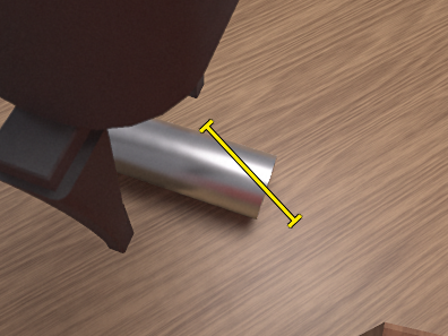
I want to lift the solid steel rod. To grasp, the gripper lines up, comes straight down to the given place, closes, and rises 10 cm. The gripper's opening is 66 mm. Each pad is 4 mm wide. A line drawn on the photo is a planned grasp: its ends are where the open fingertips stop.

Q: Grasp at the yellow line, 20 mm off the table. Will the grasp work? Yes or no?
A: No
